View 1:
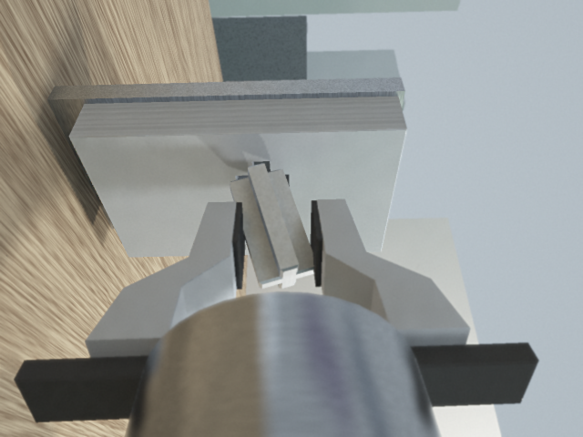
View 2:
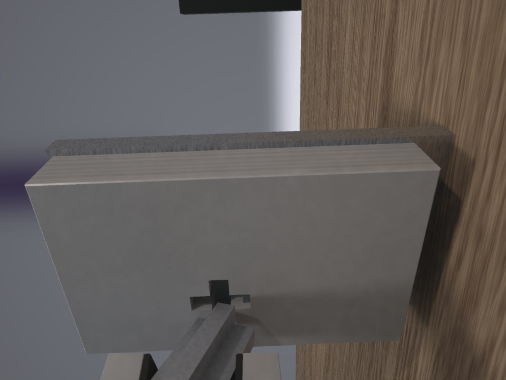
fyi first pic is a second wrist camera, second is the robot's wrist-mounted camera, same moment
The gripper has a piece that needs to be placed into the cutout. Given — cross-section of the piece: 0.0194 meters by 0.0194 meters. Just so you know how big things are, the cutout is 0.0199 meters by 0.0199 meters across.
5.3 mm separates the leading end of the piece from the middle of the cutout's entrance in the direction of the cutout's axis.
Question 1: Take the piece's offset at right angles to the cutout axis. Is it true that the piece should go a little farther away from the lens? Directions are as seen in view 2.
No
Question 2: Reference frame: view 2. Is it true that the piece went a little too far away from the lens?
Yes
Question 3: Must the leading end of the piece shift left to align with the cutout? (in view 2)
yes
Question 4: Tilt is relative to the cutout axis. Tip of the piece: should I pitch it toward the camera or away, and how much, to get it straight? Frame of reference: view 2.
Toward, 15°
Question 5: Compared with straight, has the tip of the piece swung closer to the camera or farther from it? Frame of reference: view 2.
farther
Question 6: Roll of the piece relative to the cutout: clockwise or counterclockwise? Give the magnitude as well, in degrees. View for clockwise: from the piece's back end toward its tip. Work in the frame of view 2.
clockwise, 2 degrees
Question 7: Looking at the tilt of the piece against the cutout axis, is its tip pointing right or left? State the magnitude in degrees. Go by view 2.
right, 18 degrees
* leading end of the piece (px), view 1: (255, 178)
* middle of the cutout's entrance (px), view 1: (262, 181)
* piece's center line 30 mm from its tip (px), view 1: (280, 254)
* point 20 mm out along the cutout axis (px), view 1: (260, 222)
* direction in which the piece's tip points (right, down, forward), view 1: [-0.30, -0.87, 0.39]
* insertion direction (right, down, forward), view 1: [-0.01, -0.76, 0.65]
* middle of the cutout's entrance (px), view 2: (220, 302)
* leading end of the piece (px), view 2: (226, 329)
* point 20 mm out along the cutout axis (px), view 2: (217, 354)
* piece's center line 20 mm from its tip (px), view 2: (202, 368)
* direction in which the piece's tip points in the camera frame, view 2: [0.27, -0.22, 0.94]
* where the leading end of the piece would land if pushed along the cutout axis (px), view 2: (227, 316)
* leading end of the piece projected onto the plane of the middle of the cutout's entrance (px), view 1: (256, 167)
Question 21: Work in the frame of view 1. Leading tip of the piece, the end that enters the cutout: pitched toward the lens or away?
Toward the lens
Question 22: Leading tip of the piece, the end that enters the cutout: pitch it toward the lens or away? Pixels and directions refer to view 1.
Away
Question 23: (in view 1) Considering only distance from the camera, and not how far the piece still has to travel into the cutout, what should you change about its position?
Move it farther from the camera
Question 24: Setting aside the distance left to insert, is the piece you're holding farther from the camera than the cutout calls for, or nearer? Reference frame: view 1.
Nearer
